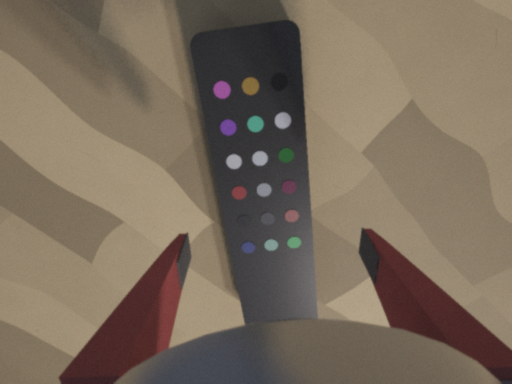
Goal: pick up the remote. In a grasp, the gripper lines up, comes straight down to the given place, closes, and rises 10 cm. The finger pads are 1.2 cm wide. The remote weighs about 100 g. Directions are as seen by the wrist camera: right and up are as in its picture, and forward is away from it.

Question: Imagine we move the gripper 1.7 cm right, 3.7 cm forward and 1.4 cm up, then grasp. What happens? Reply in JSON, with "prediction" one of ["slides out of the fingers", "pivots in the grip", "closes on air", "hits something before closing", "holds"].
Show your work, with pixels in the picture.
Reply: Open fingertips: (237, 206) and (369, 203)
Their height above the table: 1.0 cm
Way in: a finger hits the remote at (235, 202).
Answer: {"prediction": "hits something before closing"}

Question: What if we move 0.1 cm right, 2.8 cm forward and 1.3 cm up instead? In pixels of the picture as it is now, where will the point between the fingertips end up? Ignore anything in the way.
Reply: (272, 206)

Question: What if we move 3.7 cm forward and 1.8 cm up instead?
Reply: (270, 195)

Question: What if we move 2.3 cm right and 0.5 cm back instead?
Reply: (334, 244)
